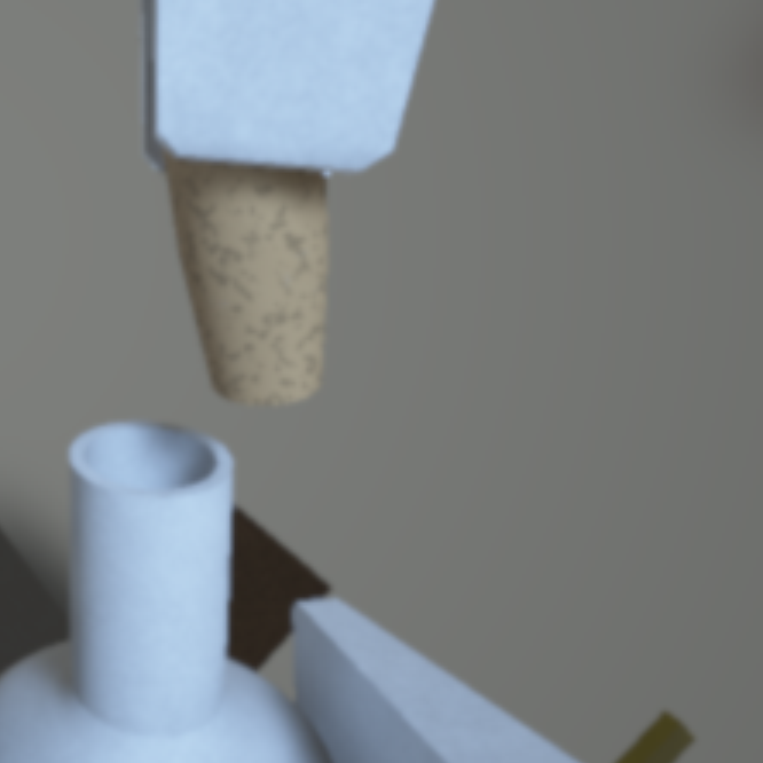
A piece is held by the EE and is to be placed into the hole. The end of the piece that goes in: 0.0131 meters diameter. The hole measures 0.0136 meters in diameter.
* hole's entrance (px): [149, 456]
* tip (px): [265, 380]
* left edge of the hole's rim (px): [84, 450]
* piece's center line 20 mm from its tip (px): [245, 181]
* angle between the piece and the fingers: 24°
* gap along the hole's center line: 11.0 mm
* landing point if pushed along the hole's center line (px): [260, 484]
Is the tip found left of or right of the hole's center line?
right
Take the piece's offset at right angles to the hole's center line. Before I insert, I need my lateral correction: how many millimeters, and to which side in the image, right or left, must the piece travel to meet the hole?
10.9 mm, left
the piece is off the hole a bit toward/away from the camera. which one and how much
toward, 3.6 mm
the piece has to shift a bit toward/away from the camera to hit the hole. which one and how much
away, 3.6 mm
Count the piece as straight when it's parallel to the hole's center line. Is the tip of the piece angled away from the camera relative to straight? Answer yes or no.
yes
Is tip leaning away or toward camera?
away
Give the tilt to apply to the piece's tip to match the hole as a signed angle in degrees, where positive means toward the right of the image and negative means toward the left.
-7°
